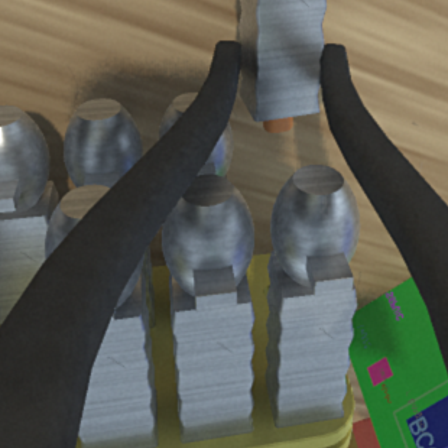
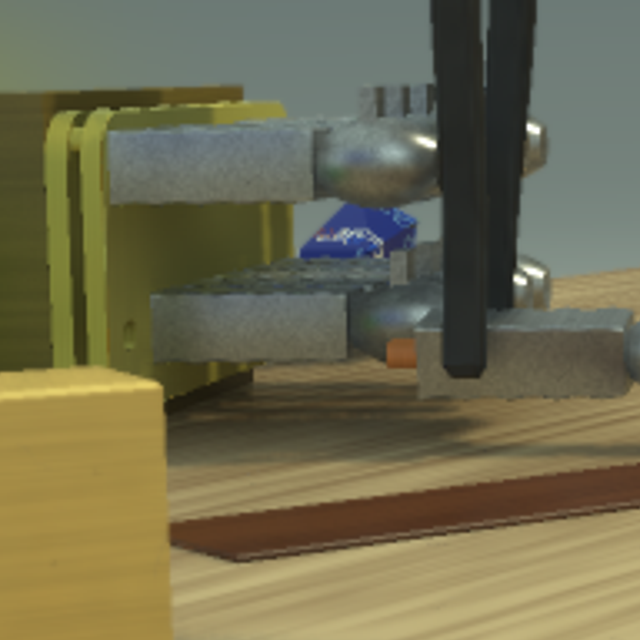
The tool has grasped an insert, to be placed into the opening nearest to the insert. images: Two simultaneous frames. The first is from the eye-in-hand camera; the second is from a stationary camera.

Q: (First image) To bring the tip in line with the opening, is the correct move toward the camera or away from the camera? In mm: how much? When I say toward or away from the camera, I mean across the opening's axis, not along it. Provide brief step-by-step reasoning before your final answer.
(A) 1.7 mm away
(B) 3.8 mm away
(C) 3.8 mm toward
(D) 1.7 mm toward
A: The first image: tip at (277, 127), opening at (277, 291)
The second image: tip at (390, 354), opening at (129, 335)
Let g be the gap along the axis, d the offset away from the first image's camera, and s the offset to the right in the first image
s ≈ -1.4 mm
In the first image it looks 38.9 mm out along the axis: 0.69 g + 0.72 d = 38.9
In the second image it looks 49.6 mm out along the axis: 0.94 g - 0.04 d - 0.33 s = 49.6
Solving: g = 52.4 mm, d = 3.8 mm
Answer: C
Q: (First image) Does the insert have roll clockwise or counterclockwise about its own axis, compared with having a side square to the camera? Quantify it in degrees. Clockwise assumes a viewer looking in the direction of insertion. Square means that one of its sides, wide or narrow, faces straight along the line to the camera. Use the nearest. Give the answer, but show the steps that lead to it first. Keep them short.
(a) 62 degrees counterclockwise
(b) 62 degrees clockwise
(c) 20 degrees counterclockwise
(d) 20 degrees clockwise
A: Across its tip, its midline runs from (263, 129) to (291, 124)
Square to the camera, that would run from (263, 126) to (292, 127)
So it's rolled about 20° counterclockwise
Answer: c
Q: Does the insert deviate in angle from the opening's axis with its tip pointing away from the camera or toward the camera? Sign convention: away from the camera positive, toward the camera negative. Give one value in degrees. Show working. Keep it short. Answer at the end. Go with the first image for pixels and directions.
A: Tip at (277, 127)
30 mm back along its center line: (281, 14)
If it were straight, that would be at (281, 14)
The difference has a component of 0.0 px away from the camera
At about 1.66 px/mm, that's 0.0 / 1.66 = 0.0 mm
Its tail end leans asin(0.0 / 30) = 0° that way
Answer: 0
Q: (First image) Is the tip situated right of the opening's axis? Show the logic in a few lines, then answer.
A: Tip at (277, 127), opening at (277, 291)
Gap along the axis ≈ 52.2 mm
Pushed straight in, it lands at (273, 280)
Its miss has a component of 4.8 px left
Scale that way ≈ 3.5 px/mm
Offset = 4.8 / 3.5 = 1.4 mm
Answer: No
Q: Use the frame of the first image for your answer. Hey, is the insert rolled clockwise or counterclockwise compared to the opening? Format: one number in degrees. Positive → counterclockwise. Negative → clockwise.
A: 8
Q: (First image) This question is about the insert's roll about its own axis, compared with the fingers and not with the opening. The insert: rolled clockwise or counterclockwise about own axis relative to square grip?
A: Counterclockwise
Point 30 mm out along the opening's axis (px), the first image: (280, 207)
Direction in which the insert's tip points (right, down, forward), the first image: [-0.02, 0.88, 0.48]
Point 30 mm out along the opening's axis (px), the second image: (277, 334)
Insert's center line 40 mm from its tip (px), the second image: (593, 352)
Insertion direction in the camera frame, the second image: [-0.99, 0.01, 0.15]
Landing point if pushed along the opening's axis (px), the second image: (131, 355)
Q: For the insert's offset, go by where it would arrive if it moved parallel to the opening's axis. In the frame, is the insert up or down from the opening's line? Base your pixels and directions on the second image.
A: It's down from the line in the frame.
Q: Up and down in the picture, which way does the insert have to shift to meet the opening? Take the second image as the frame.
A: Up
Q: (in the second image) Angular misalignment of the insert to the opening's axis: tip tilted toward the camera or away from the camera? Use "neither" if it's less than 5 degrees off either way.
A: neither
